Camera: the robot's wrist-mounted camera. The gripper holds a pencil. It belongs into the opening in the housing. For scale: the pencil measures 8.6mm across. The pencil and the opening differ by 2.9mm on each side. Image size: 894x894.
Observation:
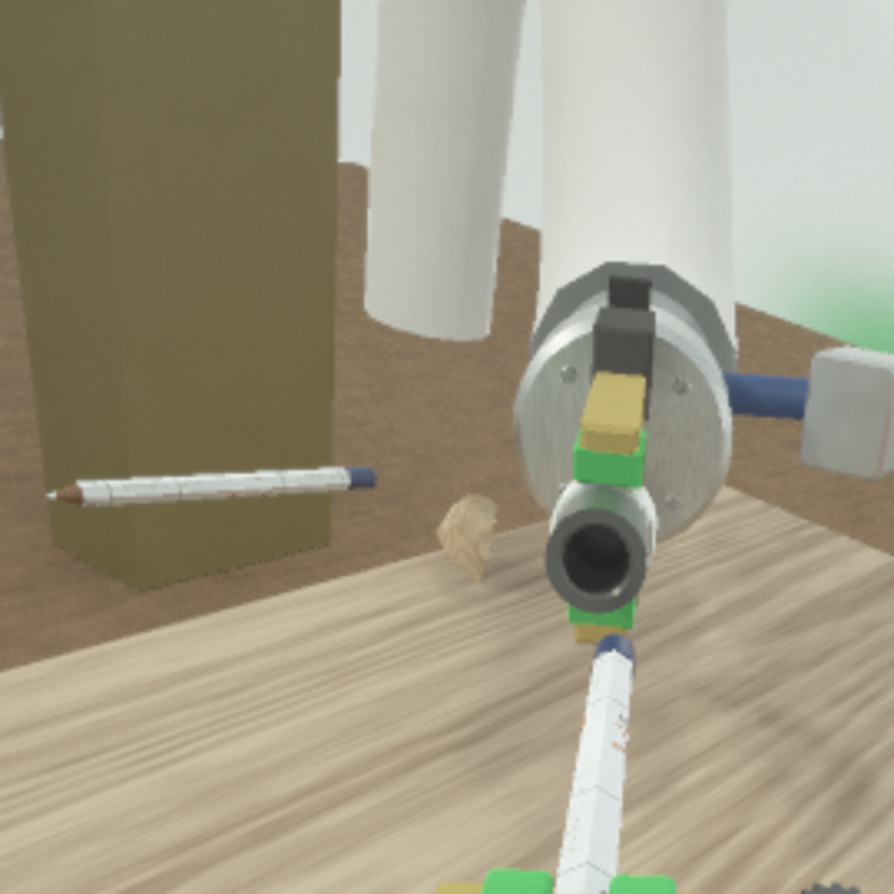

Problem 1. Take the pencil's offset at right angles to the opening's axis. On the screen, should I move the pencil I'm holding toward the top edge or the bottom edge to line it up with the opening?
top

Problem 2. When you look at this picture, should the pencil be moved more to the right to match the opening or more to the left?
left

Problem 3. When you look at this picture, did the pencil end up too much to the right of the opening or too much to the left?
right

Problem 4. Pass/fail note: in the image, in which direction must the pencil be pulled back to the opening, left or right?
Left
